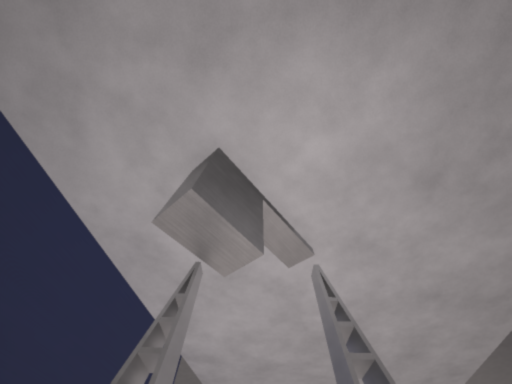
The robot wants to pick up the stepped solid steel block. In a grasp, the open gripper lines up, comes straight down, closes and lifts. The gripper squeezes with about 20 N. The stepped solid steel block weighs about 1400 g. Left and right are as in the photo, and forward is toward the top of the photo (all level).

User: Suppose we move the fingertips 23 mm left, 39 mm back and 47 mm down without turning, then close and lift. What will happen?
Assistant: The fingers miss it, and close on air.

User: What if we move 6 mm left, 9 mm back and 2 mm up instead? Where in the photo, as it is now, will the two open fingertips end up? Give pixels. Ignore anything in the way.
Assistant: (193, 279) and (302, 282)

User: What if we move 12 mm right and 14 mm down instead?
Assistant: (223, 251) and (324, 253)
